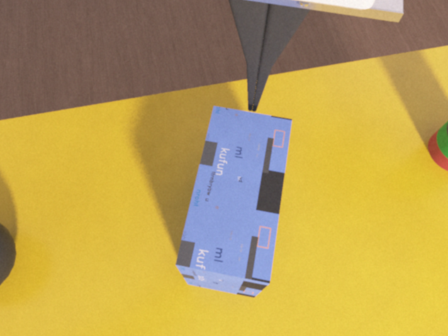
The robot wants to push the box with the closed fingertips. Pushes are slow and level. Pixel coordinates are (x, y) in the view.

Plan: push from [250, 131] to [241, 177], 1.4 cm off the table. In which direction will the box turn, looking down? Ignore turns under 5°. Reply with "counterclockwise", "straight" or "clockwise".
straight
